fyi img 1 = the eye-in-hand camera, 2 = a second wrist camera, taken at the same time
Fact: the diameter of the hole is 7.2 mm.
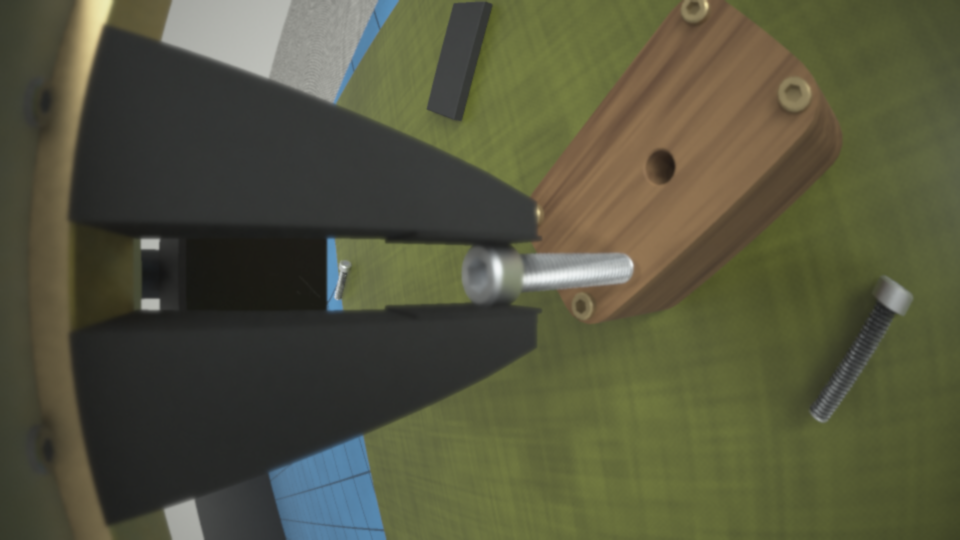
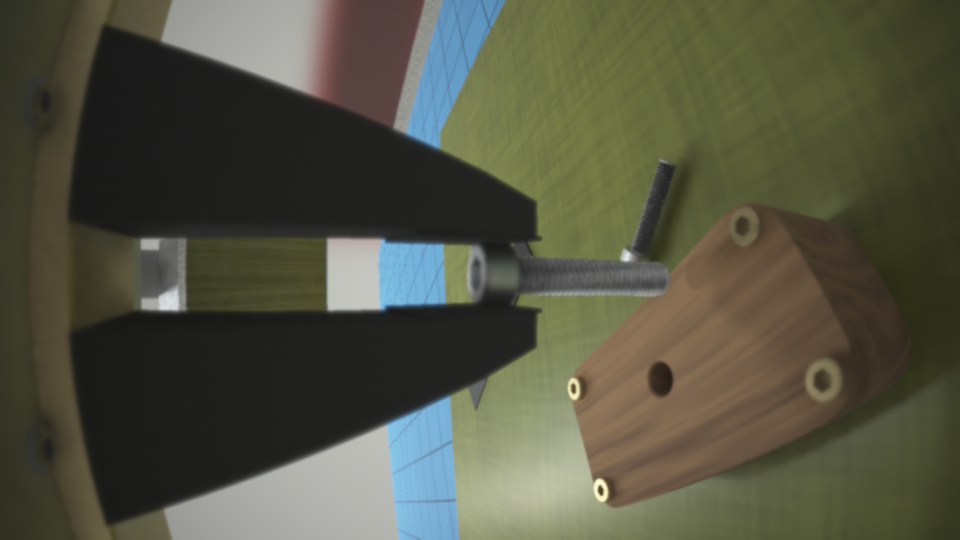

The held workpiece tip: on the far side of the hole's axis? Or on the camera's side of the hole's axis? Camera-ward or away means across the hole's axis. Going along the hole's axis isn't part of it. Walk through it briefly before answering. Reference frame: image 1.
Image 1: tip at [621, 268], hole at [659, 167]
Image 2: tip at [659, 279], hole at [659, 379]
Let g be the gap along the axis, d the offset away from image 1's camera, and s the offset downward in image 1
s ≈ 20.8 mm
In image 1 it looks 1.7 mm out along the axis: 0.53 g + 0.83 d - 0.18 s = 1.7
In image 2 it looks -2.4 mm out along the axis: 0.75 g - 0.6 d - 0.3 s = -2.4
Solving: g = 6.9 mm, d = 2.2 mm
Answer: Far side
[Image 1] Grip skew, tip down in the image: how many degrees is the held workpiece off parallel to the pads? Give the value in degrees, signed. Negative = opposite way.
-2
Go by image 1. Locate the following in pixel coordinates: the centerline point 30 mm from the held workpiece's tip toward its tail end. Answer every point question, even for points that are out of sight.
[502, 273]
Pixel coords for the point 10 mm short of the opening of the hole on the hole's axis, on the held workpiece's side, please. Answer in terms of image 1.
[631, 159]
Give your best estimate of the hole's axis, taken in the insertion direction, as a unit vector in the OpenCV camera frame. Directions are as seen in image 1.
[0.81, -0.03, 0.59]
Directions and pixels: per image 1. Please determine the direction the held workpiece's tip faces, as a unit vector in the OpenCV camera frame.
[0.81, -0.03, 0.59]
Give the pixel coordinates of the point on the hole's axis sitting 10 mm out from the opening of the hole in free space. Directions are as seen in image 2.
[621, 384]
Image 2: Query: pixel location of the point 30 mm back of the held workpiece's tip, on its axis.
[505, 274]
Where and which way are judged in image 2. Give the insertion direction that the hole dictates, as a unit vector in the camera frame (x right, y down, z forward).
[0.94, 0.03, 0.33]
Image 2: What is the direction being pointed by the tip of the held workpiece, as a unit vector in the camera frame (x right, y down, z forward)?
[0.94, 0.03, 0.33]
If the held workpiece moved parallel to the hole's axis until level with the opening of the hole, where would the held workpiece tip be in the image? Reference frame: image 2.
[685, 279]
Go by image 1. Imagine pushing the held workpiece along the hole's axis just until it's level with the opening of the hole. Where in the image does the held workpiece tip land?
[640, 267]
